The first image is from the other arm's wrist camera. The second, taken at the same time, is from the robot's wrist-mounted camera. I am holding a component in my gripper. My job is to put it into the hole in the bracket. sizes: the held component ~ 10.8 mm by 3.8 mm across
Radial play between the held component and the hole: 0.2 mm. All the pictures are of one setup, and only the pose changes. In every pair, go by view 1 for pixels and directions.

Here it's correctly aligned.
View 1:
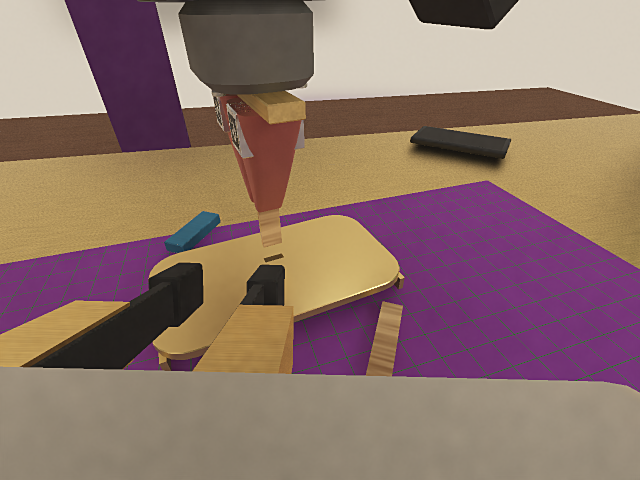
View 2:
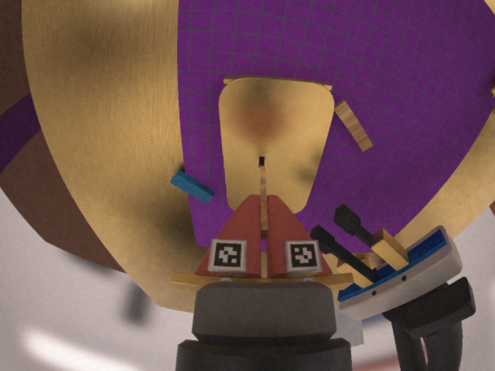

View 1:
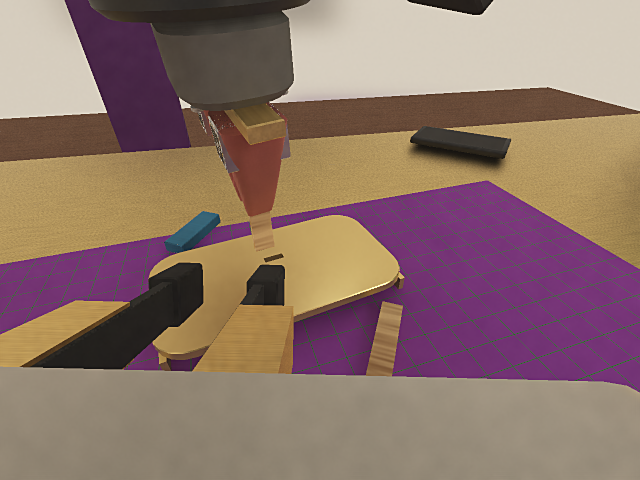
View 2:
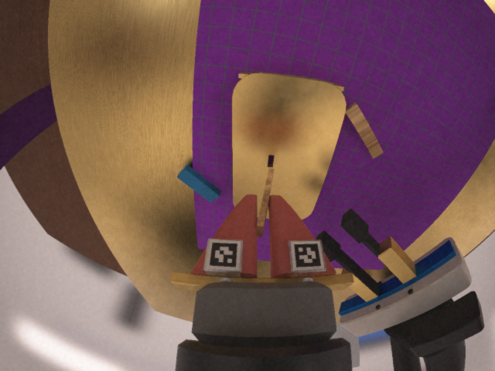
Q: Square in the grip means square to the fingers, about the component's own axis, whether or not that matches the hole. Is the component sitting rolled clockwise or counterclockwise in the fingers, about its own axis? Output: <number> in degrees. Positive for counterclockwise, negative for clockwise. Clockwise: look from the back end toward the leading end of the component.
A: 0
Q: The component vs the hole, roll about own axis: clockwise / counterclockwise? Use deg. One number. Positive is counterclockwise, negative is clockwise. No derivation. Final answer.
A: 1
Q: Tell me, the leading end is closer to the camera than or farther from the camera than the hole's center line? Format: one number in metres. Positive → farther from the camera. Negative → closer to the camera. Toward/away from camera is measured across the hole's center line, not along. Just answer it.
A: -0.0018
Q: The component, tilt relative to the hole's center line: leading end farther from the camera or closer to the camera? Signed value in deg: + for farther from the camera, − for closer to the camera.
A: -5
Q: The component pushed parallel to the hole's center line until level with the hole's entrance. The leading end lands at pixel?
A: [266, 260]

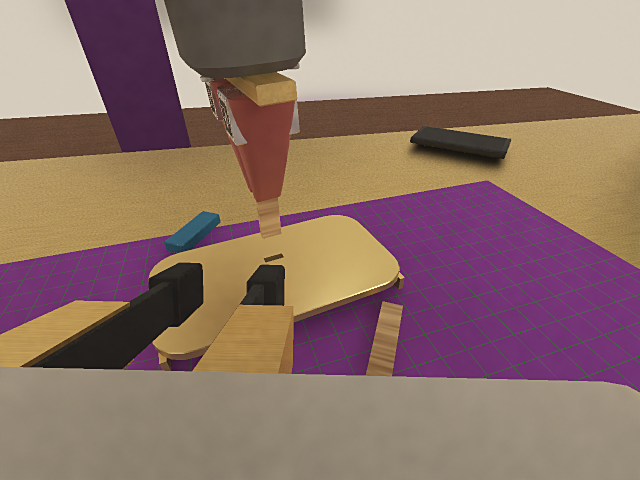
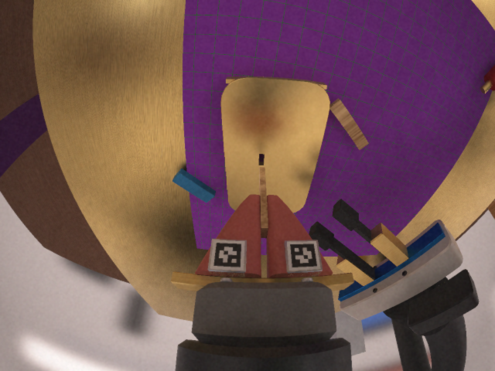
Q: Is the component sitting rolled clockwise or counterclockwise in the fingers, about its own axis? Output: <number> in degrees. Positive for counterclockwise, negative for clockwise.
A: 0
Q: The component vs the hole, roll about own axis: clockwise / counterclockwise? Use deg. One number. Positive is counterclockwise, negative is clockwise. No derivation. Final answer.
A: 0
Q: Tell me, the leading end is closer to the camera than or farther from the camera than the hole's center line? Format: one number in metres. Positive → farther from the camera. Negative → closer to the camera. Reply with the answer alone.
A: 0.0001
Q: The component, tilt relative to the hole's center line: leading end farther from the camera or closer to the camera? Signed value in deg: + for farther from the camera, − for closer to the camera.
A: 0
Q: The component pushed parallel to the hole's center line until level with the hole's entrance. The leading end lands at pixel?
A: [273, 257]

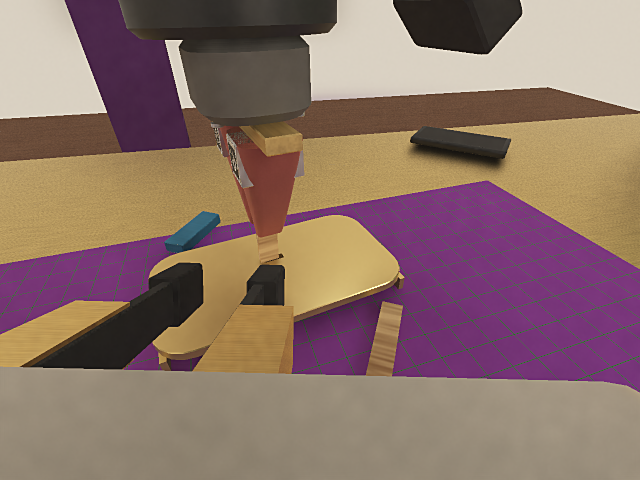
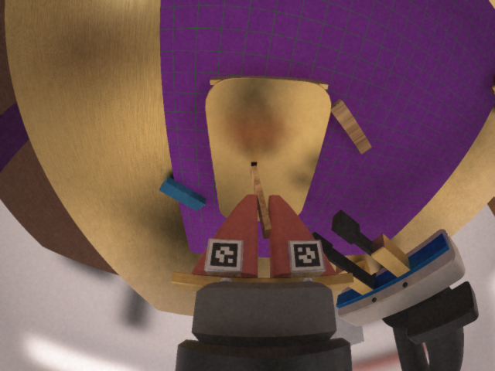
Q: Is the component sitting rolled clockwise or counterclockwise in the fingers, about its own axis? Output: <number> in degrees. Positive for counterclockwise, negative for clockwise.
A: 0
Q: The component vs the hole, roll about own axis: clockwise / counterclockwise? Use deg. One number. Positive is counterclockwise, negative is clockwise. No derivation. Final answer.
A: 0
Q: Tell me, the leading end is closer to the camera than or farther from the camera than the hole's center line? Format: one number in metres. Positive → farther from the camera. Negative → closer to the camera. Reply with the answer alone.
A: -0.0005
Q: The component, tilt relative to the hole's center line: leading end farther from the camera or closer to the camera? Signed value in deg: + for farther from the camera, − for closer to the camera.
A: 7
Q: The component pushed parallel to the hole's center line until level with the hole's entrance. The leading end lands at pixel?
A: [269, 259]

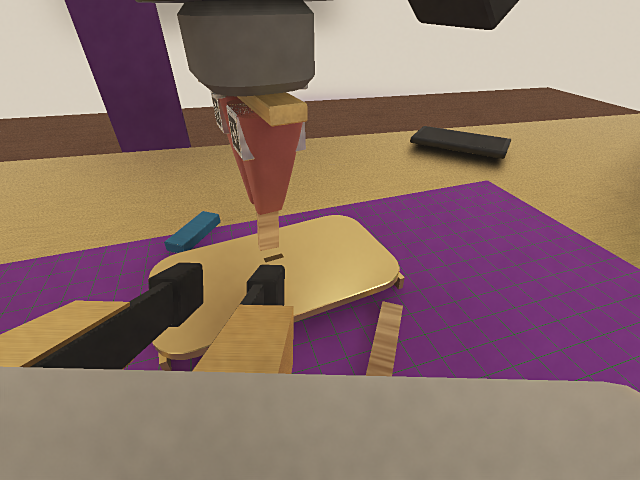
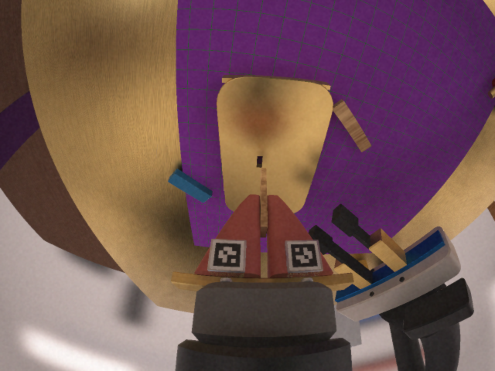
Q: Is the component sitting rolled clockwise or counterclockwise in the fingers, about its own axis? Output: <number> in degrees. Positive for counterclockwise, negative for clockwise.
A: 0
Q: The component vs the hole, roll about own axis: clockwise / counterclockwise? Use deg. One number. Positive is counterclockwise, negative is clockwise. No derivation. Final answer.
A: 1
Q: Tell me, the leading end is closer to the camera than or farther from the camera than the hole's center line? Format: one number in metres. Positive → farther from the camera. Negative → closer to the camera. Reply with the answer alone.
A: -0.0032
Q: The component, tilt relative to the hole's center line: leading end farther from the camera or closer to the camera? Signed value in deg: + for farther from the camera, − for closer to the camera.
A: -3
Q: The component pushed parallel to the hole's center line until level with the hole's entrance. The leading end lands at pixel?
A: [270, 261]

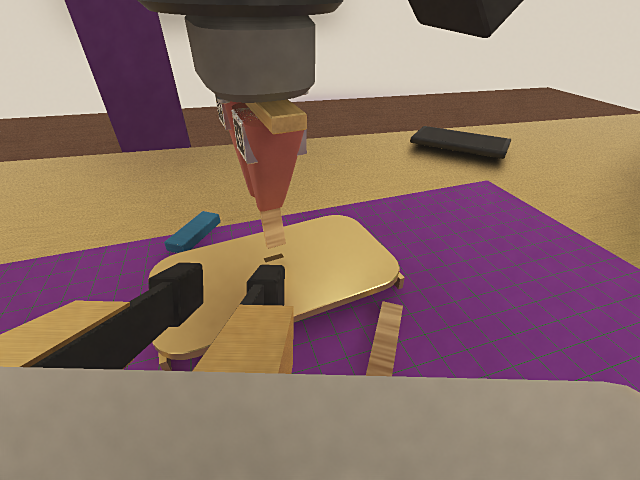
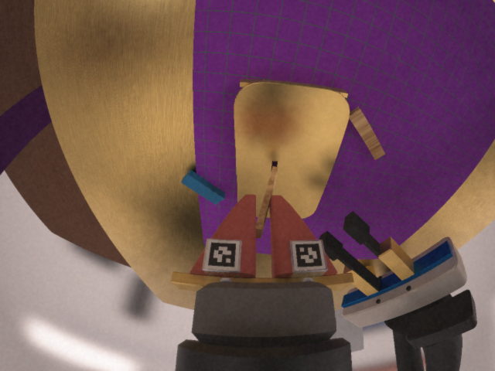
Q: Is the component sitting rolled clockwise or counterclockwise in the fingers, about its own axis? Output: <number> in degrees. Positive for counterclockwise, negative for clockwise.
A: 0
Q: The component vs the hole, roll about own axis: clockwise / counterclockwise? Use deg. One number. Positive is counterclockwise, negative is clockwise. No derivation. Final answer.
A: 0
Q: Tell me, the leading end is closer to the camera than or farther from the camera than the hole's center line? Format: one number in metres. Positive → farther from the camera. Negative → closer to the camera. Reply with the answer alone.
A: 0.0005
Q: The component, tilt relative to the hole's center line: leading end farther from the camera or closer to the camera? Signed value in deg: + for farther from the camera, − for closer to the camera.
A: -10
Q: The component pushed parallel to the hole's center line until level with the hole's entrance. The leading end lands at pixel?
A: [277, 256]
